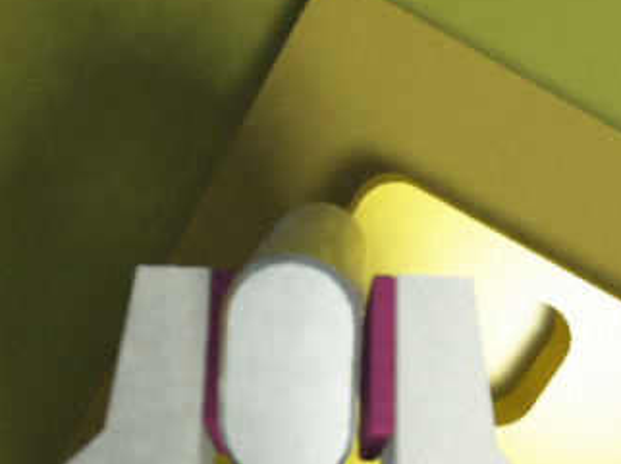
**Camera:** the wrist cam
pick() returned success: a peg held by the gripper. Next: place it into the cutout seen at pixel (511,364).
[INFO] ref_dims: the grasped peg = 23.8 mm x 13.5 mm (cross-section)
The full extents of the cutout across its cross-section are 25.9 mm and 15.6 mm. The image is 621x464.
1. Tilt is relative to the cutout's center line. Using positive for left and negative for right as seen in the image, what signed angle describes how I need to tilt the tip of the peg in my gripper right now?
3°

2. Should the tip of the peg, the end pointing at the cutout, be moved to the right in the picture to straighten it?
No

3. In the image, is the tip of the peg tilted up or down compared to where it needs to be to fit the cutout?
down

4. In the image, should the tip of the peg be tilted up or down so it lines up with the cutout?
up

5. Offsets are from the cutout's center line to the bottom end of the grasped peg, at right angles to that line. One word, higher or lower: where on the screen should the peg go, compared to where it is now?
lower

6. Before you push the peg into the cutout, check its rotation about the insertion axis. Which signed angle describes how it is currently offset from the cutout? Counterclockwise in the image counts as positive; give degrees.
+28°

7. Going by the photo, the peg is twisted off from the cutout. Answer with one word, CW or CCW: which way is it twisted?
CCW

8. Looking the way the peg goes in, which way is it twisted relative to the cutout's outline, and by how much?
Counterclockwise, 28°

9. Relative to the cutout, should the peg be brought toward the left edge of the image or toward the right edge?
It should be brought toward the right edge.
